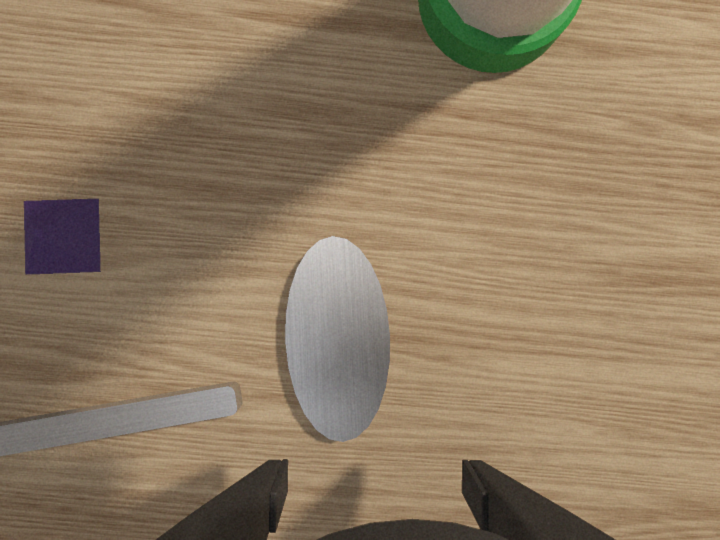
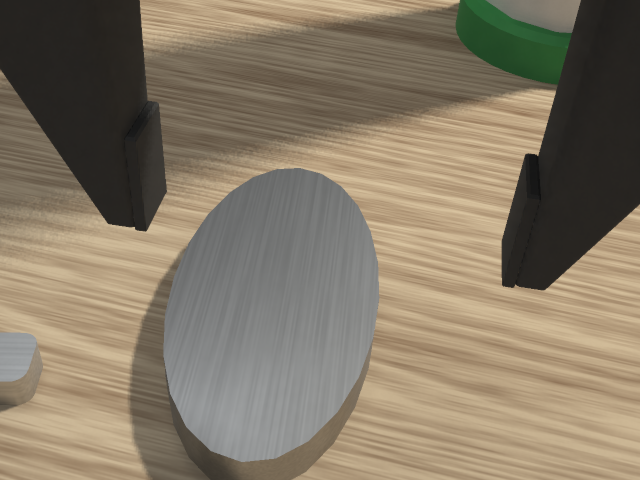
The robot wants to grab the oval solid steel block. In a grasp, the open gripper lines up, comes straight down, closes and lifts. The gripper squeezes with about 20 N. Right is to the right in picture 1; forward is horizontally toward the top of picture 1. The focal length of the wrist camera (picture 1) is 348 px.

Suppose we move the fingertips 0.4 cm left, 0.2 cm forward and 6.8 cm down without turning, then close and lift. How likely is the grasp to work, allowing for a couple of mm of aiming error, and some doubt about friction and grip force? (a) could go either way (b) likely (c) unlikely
a

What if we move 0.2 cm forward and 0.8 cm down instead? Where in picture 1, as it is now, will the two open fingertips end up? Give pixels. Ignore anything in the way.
(291, 459) and (455, 459)

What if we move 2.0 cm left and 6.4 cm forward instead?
(234, 306) and (407, 309)

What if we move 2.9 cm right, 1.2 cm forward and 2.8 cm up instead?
(368, 488) and (585, 488)

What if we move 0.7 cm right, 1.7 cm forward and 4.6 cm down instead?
(318, 390) and (446, 391)

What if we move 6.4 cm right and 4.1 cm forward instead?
(455, 365) and (623, 366)

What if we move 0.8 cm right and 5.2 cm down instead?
(320, 419) and (444, 419)

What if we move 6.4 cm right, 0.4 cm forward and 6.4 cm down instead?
(421, 402) and (536, 402)
